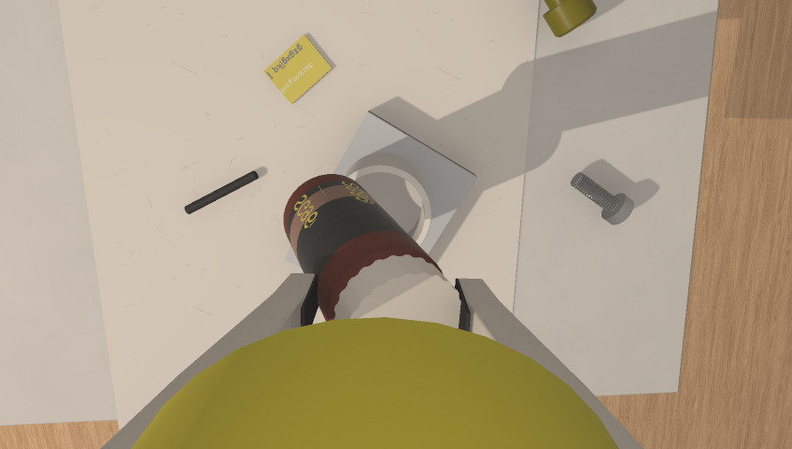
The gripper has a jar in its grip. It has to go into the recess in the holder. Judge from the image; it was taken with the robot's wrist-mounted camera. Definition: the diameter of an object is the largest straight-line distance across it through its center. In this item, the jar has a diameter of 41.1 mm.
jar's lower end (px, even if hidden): (327, 215)
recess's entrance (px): (380, 216)
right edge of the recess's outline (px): (424, 216)
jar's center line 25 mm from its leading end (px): (342, 237)
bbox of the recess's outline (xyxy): [336, 172, 424, 257]
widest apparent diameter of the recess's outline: 89 px
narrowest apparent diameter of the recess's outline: 85 px
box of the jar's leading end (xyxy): [287, 177, 365, 251]
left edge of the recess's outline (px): (336, 216)
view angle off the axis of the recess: 14°
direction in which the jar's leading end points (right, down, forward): [-0.37, -0.38, 0.85]

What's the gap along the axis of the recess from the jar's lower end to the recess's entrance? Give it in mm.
Can't tell exactly from nearly end-on: about 0 to 24 mm. A side view would settle it.
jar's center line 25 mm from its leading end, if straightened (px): (319, 230)
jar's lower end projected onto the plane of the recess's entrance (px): (331, 207)

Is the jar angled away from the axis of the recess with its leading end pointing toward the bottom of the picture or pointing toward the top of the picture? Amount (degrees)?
up, 8°

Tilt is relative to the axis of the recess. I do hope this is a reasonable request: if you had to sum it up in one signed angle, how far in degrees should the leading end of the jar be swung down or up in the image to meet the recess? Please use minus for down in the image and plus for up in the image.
-8°

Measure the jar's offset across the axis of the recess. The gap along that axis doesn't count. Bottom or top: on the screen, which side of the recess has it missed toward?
top

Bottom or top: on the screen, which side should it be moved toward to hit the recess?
bottom

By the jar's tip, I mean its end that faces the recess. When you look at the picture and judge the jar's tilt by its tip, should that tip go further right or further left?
The tip should go further right.
